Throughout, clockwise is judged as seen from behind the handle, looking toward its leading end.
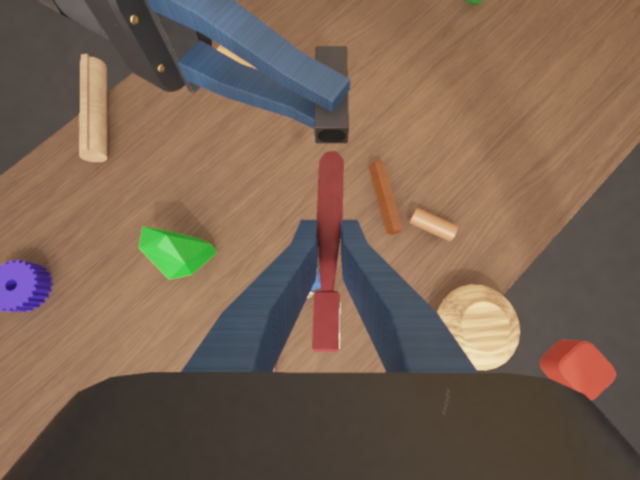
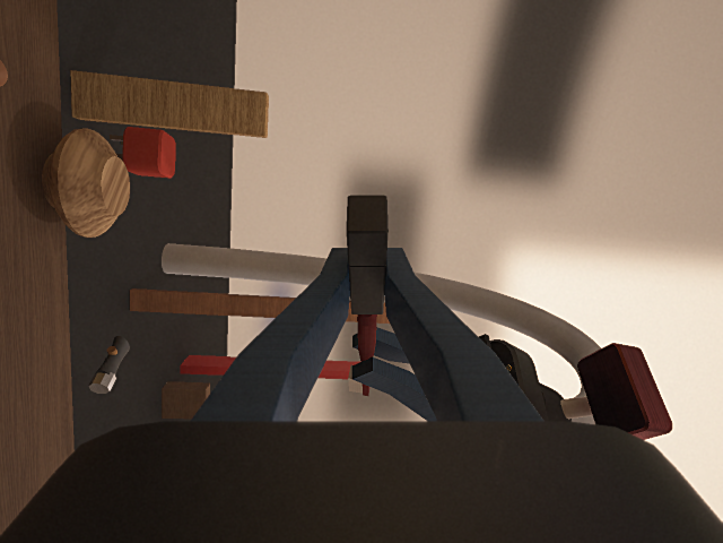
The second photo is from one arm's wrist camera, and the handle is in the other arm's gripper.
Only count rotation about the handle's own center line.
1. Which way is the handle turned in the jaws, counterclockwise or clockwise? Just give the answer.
counterclockwise
